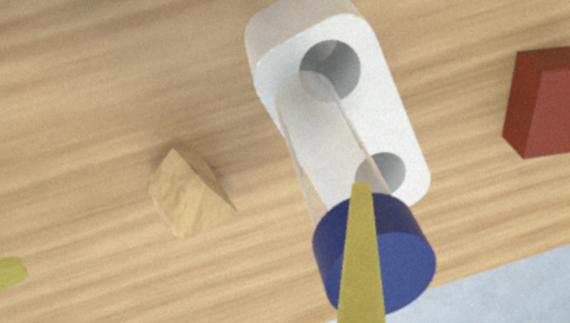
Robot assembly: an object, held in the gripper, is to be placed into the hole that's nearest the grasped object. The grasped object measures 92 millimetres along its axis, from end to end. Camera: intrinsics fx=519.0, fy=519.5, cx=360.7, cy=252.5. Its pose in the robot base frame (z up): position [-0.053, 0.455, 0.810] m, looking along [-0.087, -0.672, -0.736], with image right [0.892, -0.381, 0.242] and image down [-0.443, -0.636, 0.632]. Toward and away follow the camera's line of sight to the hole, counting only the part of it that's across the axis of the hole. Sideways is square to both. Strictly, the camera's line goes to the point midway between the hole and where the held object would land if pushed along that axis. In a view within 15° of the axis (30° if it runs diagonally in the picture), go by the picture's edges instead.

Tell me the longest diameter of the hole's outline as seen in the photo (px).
64
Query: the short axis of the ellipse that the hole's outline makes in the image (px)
61
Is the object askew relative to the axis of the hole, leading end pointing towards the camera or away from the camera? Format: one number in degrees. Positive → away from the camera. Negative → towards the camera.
-2
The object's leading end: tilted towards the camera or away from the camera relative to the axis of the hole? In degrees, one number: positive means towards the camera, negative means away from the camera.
2
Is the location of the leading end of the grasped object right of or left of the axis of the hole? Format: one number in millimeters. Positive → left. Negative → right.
12.4
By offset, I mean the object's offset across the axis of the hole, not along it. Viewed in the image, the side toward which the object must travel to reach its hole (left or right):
Right
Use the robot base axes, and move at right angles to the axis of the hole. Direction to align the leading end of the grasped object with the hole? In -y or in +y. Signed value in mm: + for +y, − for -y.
0.6
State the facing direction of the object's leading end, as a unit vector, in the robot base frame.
[-0.01, 0.03, -1.00]
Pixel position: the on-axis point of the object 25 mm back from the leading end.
[319, 134]
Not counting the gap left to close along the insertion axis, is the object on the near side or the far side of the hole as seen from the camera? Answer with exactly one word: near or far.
far
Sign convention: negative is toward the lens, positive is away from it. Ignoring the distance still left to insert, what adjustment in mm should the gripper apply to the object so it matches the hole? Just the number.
-1.2
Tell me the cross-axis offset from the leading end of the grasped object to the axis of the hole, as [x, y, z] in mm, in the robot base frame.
[12.4, 0.6, 0.0]
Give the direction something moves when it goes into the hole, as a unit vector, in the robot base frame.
[0.00, 0.00, -1.00]
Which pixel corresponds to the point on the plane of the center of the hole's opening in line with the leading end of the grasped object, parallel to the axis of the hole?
[300, 89]
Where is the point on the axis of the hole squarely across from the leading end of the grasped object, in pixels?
[335, 82]
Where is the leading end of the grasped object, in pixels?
[305, 100]
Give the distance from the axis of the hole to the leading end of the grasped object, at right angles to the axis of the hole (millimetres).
12.4
